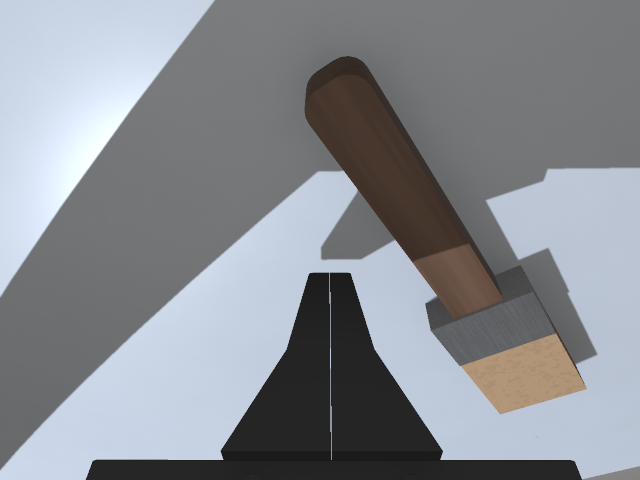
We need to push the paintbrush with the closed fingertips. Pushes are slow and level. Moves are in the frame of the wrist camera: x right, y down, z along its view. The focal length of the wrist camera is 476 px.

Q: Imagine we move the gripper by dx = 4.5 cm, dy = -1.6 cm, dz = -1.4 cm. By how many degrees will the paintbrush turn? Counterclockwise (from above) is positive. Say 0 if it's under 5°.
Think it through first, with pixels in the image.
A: The push goes from [329, 277] to [473, 230].
In the image, it goes mostly right.
The center of mass is at [474, 297].
The push's line passes above the center of mass.
Pushing right, above the center of mass, turns it clockwise.
Answer: -19
